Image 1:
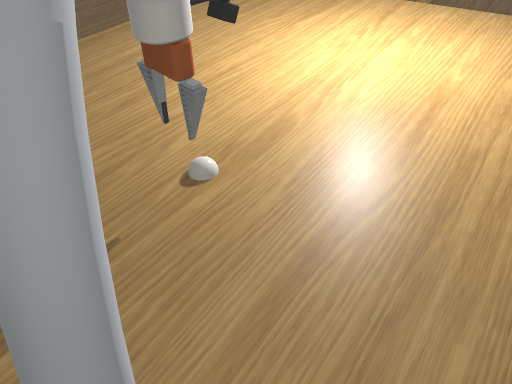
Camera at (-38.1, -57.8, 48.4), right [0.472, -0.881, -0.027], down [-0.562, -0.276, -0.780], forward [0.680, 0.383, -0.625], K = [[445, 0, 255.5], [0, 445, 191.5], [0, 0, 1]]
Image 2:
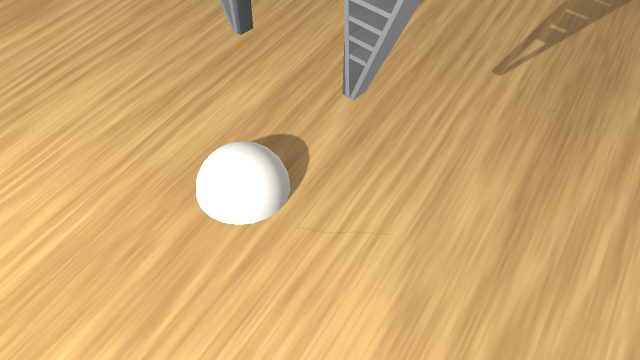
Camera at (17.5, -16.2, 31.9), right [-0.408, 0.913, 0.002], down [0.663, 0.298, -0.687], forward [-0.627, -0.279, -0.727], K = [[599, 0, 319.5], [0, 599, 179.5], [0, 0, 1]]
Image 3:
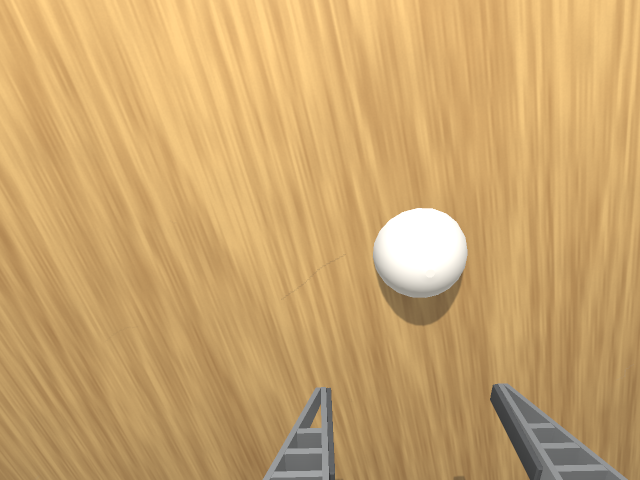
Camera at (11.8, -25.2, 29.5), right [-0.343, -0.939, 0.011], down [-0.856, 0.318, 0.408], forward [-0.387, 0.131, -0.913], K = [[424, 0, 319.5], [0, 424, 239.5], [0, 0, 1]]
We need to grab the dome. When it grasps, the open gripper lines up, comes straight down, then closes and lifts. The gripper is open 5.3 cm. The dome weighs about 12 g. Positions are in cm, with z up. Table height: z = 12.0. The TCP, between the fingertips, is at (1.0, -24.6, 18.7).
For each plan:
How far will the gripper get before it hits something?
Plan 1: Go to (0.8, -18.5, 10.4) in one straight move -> About 8.4 cm
